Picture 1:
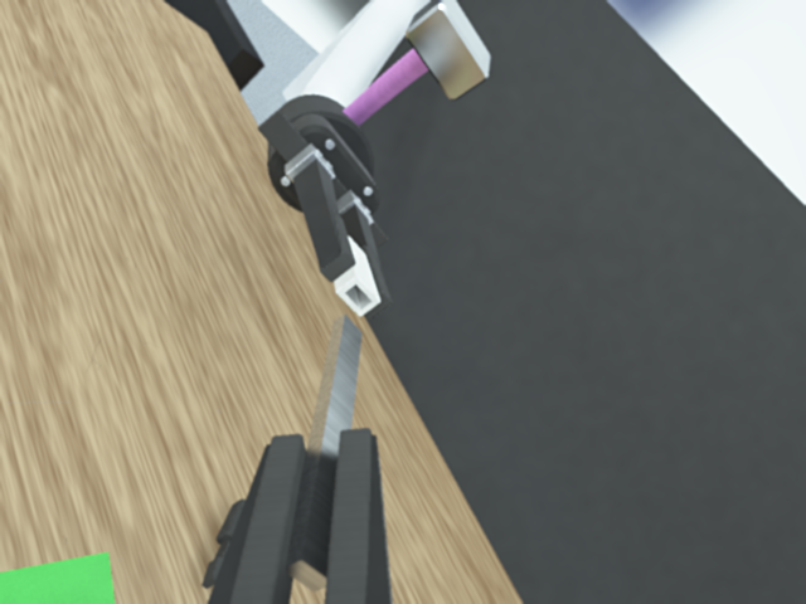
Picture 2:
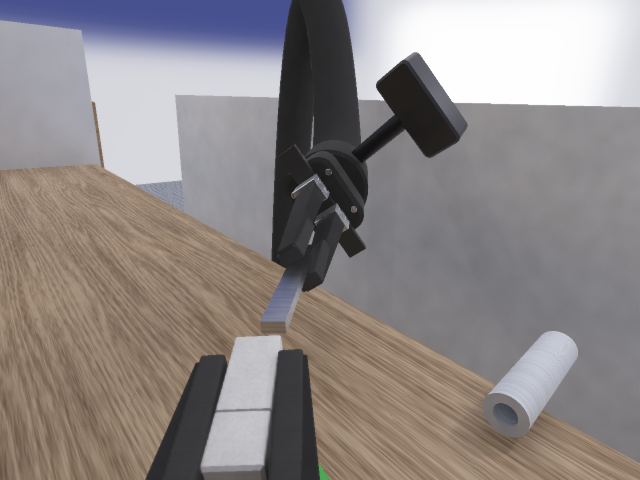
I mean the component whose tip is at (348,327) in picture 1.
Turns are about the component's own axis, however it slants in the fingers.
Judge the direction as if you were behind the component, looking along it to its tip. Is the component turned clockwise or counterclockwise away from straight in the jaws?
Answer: counterclockwise

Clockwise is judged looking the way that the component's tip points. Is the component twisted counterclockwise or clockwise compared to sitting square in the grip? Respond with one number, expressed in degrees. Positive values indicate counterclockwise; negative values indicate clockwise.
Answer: 31

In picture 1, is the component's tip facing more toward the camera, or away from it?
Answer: away

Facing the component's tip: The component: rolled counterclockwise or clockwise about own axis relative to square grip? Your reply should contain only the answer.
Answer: clockwise
